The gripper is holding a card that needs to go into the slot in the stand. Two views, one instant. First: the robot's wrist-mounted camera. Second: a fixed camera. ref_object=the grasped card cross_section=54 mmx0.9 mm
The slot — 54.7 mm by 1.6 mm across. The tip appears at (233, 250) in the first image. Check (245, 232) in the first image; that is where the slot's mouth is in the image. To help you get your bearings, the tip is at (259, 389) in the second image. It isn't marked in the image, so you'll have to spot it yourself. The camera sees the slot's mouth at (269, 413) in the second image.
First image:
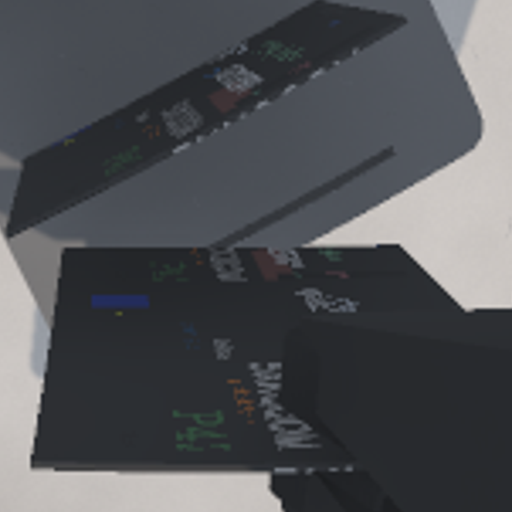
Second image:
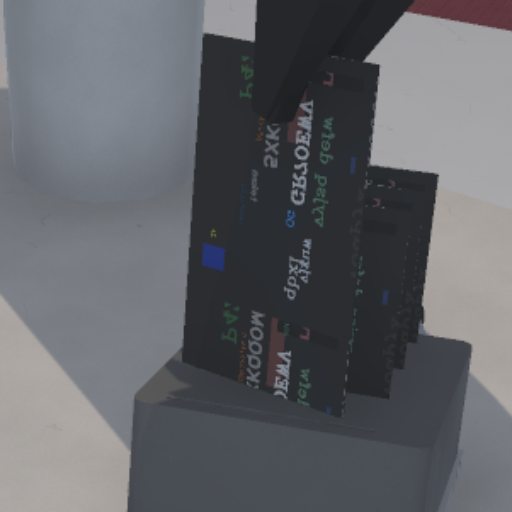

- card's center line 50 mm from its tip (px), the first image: (276, 347)
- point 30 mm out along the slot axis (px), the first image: (273, 280)
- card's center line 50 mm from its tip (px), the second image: (275, 197)
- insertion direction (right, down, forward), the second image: [-0.09, 0.93, 0.35]
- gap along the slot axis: 6.2 mm
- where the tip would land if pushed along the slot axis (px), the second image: (257, 411)
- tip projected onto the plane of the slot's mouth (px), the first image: (228, 241)
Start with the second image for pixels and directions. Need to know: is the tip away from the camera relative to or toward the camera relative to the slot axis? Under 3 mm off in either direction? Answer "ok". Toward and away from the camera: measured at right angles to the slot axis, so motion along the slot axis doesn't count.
ok
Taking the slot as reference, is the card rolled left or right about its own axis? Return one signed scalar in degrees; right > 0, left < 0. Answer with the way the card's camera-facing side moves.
-27
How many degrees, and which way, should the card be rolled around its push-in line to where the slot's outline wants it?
27° counterclockwise.
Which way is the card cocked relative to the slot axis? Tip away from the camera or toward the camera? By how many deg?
toward, 1 deg
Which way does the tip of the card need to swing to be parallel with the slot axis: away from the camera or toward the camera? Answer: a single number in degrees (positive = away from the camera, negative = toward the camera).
+1
